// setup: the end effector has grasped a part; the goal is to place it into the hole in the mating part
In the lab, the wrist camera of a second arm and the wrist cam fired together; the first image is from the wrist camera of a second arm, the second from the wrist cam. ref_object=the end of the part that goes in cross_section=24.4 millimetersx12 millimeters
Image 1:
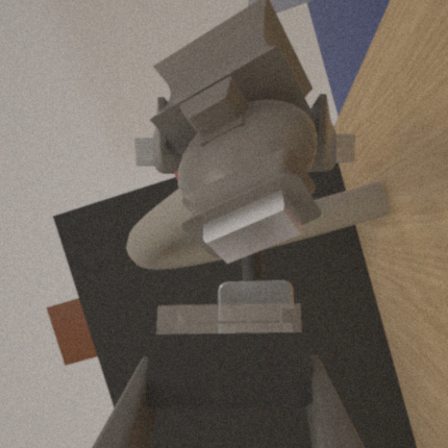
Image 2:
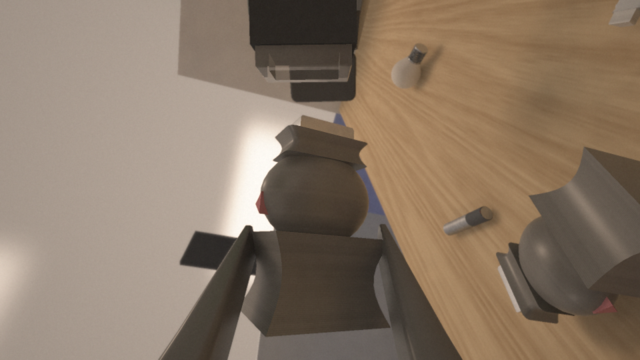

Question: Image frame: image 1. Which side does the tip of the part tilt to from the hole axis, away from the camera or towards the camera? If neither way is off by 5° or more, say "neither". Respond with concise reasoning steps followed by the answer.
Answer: Tip at [253, 238]
50 mm back along its center line: [240, 122]
If it were straight, that would be at [250, 86]
The difference has a component of 29.6 px away from the camera
At about 2.09 px/mm, that's 29.6 / 2.09 = 14.2 mm
Its rear end leans asin(14.2 / 50) = 16° that way, so its tip points towards the camera
So: towards
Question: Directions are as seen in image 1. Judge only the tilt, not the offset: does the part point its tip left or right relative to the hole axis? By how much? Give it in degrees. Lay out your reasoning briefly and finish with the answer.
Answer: Tip at [253, 238]
50 mm back along its center line: [240, 122]
If it were straight, that would be at [250, 86]
The difference has a component of 9.5 px left
At about 3.15 px/mm, that's 9.5 / 3.15 = 3.0 mm
Its rear end leans asin(3.0 / 50) = 3° that way, so its tip points right
So: 3° right
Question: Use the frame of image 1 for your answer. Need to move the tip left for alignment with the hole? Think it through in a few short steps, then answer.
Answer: Tip at [253, 238], hole at [230, 314]
Gap along the axis ≈ 19.7 mm
Pushed straight in, it lands at [254, 309]
Its miss has a component of 24.2 px right
Scale that way ≈ 3.79 px/mm
Offset = 24.2 / 3.79 = 6.4 mm
So: yes
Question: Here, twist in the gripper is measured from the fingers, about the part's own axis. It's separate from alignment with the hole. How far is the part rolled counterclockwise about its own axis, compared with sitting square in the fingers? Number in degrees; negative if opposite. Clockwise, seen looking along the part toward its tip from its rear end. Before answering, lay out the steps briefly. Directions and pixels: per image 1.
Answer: Across its tip, its midline runs from [217, 253] to [292, 222]
Square in the fingers, that would run from [210, 241] to [296, 235]
So it's rolled about 28° clockwise
So: -28
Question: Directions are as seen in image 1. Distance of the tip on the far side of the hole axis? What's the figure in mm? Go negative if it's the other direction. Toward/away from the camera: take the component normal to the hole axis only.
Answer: -5.7
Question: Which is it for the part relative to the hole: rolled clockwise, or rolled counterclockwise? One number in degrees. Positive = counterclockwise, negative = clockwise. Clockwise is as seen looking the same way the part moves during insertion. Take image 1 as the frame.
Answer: -28
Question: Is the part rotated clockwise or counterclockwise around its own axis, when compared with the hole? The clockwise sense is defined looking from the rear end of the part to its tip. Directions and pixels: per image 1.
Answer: clockwise
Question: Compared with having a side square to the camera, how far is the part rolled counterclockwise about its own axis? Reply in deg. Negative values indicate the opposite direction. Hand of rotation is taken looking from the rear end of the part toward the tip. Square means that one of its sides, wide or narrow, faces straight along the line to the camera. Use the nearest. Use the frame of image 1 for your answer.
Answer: -24
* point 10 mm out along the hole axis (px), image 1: [230, 279]
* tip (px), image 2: [322, 126]
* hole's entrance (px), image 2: [305, 75]
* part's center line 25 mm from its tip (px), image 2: [318, 183]
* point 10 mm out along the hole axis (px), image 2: [305, 100]
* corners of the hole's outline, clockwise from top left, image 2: [269, 70], [339, 69], [338, 79], [275, 80]
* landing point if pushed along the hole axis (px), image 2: [322, 78]
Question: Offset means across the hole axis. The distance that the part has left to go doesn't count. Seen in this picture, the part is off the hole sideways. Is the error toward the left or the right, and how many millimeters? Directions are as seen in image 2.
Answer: Toward the right, 6.7 mm
